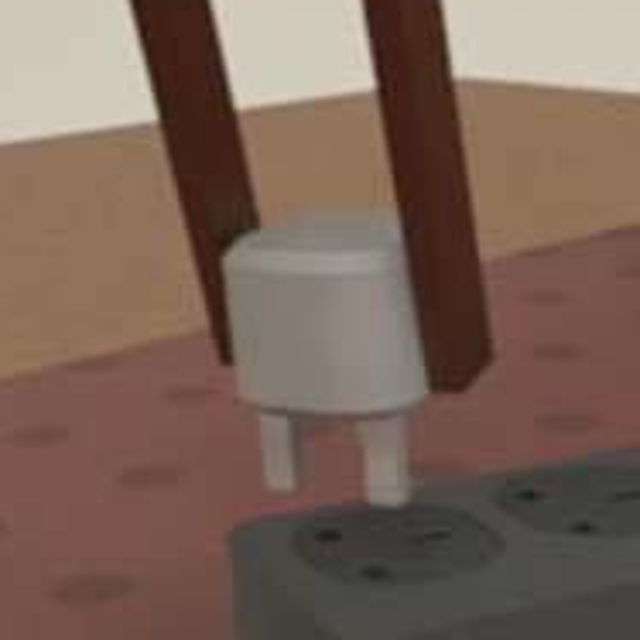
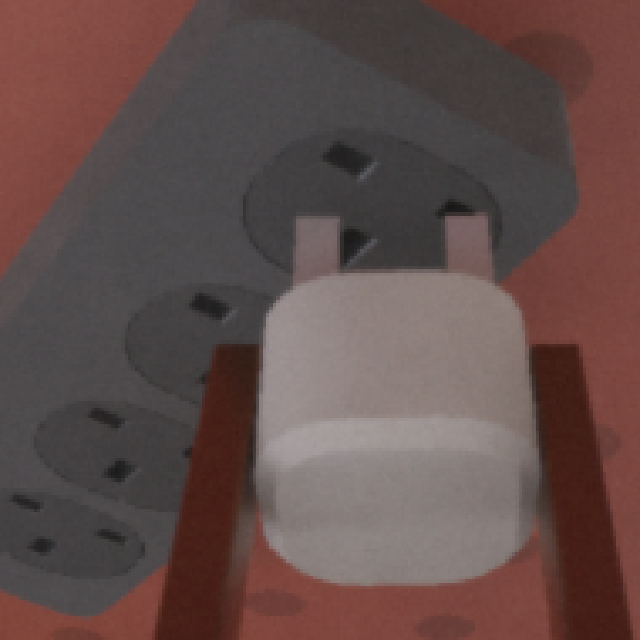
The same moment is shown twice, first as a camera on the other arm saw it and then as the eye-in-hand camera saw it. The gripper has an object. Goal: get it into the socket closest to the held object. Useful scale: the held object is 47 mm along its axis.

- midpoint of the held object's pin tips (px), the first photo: (363, 478)
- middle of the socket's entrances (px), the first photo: (395, 542)
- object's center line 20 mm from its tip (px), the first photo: (354, 376)
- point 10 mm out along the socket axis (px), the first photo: (393, 493)
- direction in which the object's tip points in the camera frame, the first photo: [0.05, 0.91, 0.40]
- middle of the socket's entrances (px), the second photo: (371, 223)
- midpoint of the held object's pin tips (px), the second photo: (393, 267)
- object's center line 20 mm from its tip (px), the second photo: (395, 366)
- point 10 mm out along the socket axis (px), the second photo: (370, 268)
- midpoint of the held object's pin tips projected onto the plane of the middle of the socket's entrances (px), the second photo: (393, 204)
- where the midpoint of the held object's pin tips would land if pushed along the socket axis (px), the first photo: (367, 547)

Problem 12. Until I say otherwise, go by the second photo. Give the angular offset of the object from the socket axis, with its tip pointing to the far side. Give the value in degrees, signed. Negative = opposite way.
+1

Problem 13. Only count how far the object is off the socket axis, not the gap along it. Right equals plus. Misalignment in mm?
3.6 mm

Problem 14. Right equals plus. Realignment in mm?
-3.6 mm

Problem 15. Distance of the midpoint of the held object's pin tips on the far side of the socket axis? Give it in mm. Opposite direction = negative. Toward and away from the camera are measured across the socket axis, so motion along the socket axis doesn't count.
-4.7

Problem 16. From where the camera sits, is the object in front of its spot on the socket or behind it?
in front

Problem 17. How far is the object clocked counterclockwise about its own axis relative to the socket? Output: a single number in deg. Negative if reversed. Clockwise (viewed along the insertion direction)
+35

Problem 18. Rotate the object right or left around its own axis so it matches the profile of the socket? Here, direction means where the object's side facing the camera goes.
right
